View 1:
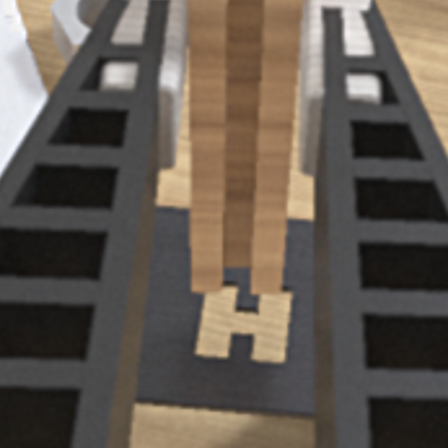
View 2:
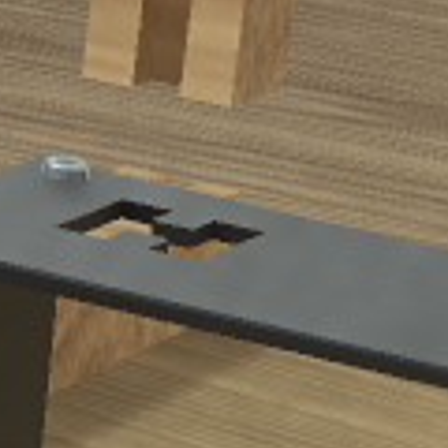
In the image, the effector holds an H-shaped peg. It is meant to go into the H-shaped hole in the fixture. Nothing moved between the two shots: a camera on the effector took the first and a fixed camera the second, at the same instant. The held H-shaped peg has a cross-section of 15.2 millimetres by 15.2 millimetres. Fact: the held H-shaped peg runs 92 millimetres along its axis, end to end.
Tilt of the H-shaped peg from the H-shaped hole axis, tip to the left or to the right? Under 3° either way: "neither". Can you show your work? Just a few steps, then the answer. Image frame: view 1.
Tip at (238, 254)
50 mm back along its center line: (244, 69)
If it were straight, that would be at (246, 57)
The difference has a component of 1.0 px to the left
At about 6.77 px/mm, that's 1.0 / 6.77 = 0.1 mm
Its back end leans asin(0.1 / 50) = 0° that way
=> neither
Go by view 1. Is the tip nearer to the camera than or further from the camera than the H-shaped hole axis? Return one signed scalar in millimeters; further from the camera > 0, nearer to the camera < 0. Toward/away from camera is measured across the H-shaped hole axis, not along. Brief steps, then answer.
View 1: tip at (238, 254), H-shaped hole at (244, 320)
View 2: tip at (183, 82), H-shaped hole at (160, 229)
Let g be the gap along the axis, d the offset away from view 1's camera, and s the offset to the right in view 1
s ≈ -1.7 mm
In view 1 it looks 11.0 mm out along the axis: 0.54 g + 0.84 d + 0.01 s = 11.0
In view 2 it looks 14.3 mm out along the axis: 0.97 g - 0.23 d + 0.08 s = 14.3
Solving: g = 15.6 mm, d = 3.1 mm
=> 3.1
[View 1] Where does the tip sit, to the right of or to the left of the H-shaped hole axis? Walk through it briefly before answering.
Tip at (238, 254), H-shaped hole at (244, 320)
Gap along the axis ≈ 15.7 mm
Pushed straight in, it lands at (236, 305)
Its miss has a component of 9.4 px to the left
Scale that way ≈ 5.53 px/mm
Offset = 9.4 / 5.53 = 1.7 mm
=> Left
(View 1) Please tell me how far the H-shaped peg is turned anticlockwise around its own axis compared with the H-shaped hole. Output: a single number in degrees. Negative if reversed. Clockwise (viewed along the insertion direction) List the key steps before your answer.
Across its tip, its midline runs from (194, 253) to (281, 256)
Matched to the H-shaped hole, that would run from (194, 250) to (281, 259)
So it's rolled about 5° anticlockwise
=> 5
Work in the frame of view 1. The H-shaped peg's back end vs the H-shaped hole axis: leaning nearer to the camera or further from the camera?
Nearer
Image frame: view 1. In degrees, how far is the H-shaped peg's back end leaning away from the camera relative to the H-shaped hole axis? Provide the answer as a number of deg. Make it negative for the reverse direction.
-3
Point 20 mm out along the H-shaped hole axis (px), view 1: (248, 254)
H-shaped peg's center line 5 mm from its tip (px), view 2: (189, 31)
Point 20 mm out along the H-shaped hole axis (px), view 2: (181, 29)
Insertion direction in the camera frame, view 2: [-0.15, 0.92, 0.36]
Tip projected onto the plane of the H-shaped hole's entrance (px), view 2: (166, 239)
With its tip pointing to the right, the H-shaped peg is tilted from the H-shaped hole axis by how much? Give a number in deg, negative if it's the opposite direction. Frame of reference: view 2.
-1
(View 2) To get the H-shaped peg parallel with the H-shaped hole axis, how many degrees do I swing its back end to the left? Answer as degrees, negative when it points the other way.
1
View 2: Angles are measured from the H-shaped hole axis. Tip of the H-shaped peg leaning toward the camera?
Yes
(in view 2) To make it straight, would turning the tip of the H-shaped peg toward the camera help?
No
